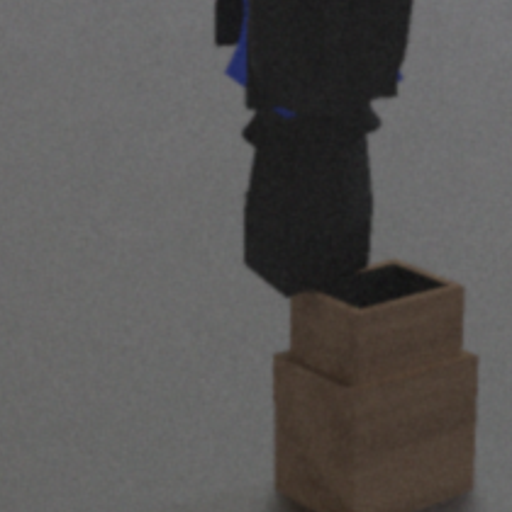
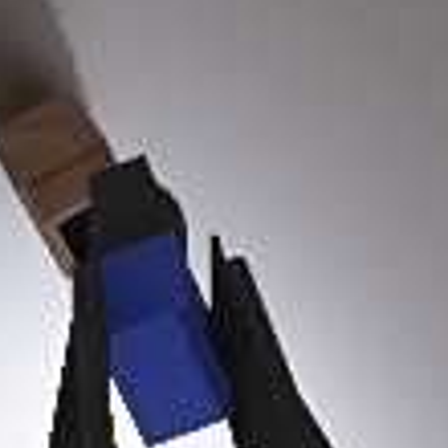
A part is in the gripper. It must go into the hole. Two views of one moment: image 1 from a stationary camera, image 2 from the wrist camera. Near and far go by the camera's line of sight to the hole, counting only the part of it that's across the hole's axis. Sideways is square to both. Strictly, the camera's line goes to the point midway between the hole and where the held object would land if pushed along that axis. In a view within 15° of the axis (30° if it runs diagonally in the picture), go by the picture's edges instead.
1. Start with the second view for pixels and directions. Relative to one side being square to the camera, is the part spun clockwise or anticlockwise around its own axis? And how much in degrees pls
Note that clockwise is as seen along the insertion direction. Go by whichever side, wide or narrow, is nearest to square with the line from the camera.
12° anticlockwise
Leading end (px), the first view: [306, 267]
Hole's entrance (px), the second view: [104, 242]
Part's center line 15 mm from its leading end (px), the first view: [309, 191]

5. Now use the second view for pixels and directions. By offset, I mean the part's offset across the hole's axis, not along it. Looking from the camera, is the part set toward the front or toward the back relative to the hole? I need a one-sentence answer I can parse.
It is set toward the front.
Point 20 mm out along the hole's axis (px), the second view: [139, 297]
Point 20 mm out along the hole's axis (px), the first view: [379, 170]
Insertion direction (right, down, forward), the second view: [-0.28, -0.38, 0.88]
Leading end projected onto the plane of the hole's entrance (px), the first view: [306, 281]
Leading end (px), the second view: [131, 197]
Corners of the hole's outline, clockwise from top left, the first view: [304, 285], [394, 262], [450, 285], [360, 309]
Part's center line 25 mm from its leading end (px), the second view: [145, 264]

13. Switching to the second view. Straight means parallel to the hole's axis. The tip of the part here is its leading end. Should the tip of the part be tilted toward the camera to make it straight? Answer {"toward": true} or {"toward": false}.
{"toward": true}

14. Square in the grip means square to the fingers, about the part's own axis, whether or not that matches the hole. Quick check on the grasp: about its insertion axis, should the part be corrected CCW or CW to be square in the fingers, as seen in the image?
CW

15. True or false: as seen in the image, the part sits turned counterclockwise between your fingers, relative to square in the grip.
True

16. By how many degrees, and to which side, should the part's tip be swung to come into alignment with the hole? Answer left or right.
12 degrees, left

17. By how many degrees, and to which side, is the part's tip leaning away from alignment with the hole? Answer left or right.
12 degrees, right

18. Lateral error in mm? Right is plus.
10 mm

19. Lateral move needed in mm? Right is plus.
-10 mm
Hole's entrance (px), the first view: [377, 285]
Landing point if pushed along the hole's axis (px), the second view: [127, 191]
